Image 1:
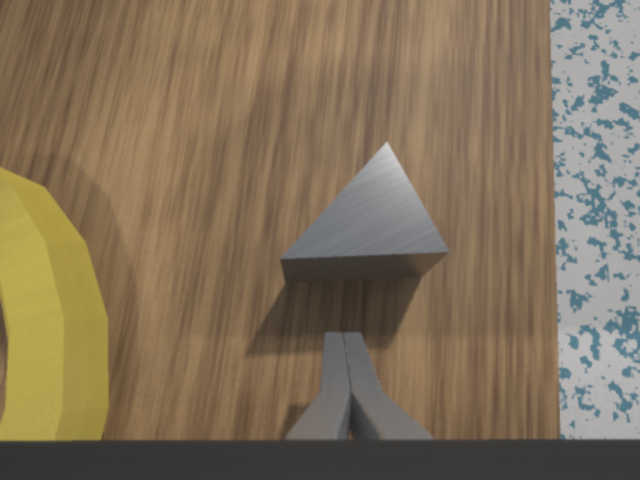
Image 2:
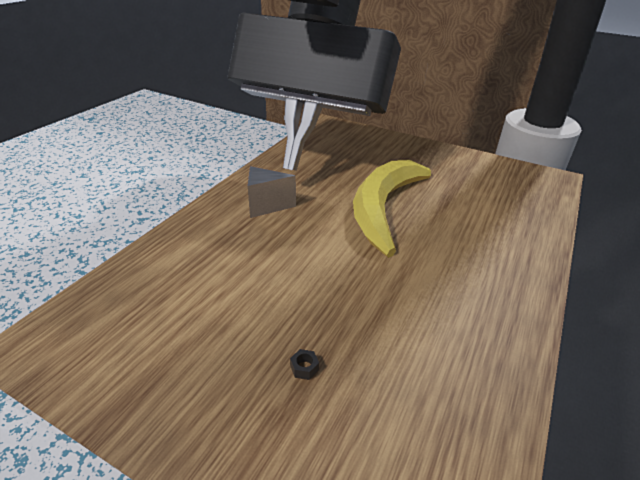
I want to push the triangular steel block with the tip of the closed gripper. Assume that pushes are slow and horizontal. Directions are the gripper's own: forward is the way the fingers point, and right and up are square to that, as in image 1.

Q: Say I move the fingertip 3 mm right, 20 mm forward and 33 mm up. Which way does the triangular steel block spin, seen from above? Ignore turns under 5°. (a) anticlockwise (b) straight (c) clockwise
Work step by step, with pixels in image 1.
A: The push goes from (342, 351) to (351, 218).
In image 1, it goes mostly up.
The center of mass is at (365, 233). Projected to the push's height, it's at (368, 226).
The push's line passes left of the center of mass.
Pushing up, left of the center of mass, turns it clockwise.
Answer: c

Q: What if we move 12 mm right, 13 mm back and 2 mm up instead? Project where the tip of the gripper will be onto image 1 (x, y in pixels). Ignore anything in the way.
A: (393, 368)
